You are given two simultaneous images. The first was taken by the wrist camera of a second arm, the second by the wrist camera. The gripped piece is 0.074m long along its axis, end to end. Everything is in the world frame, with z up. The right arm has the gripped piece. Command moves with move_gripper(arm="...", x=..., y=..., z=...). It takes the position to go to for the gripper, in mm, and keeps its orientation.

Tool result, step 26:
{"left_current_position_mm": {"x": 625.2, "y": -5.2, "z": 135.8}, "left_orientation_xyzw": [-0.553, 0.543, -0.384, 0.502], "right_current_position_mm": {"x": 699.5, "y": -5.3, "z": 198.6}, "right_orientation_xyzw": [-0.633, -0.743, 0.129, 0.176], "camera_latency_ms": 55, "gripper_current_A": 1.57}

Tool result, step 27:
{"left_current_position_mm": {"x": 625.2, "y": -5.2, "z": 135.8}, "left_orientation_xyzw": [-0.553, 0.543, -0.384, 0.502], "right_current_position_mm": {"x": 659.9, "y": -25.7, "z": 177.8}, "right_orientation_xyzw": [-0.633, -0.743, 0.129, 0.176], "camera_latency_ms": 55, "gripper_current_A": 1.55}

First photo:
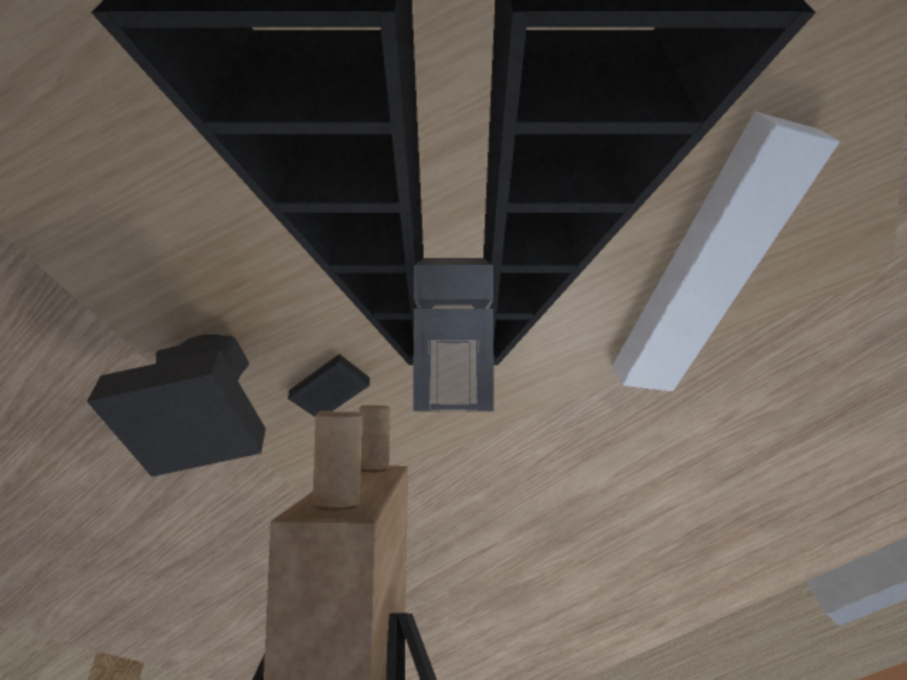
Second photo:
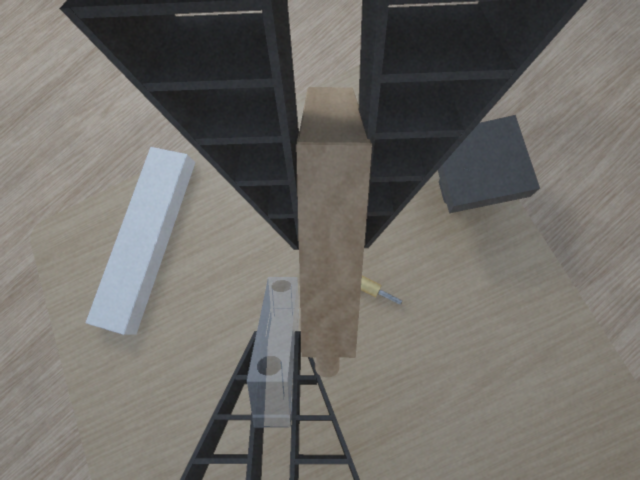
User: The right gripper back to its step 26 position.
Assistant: move_gripper(arm="right", x=699.5, y=-5.3, z=198.6)
